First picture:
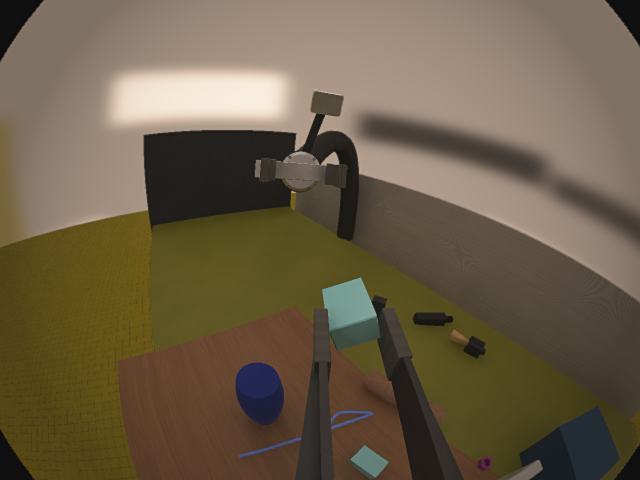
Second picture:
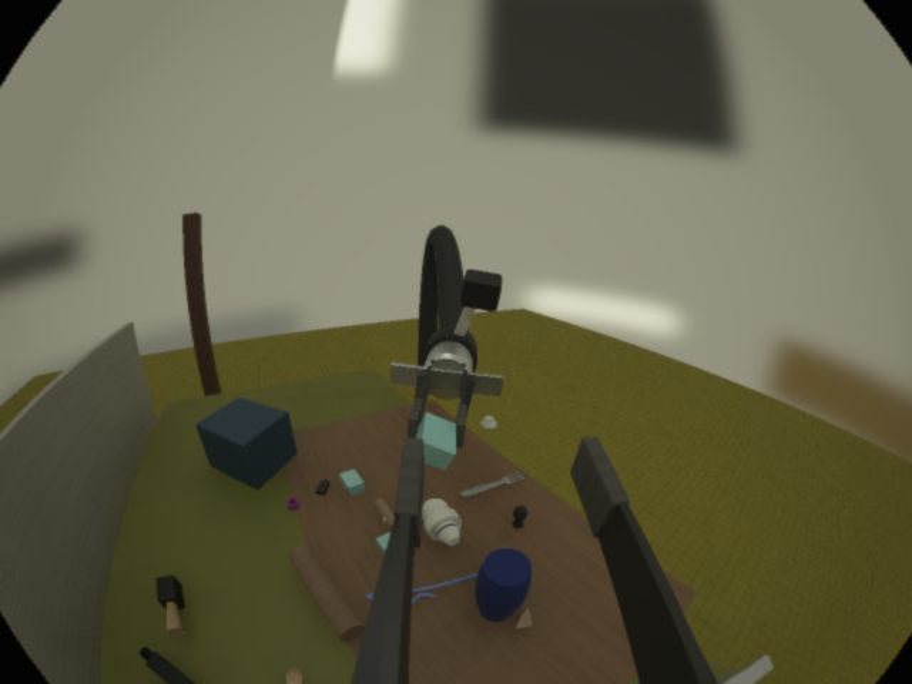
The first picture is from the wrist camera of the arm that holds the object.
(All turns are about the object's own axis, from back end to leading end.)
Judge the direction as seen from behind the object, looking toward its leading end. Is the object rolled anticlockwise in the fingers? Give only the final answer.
yes
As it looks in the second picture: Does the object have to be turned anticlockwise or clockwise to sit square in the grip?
anticlockwise
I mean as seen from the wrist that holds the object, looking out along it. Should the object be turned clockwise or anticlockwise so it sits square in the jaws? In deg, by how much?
20° clockwise
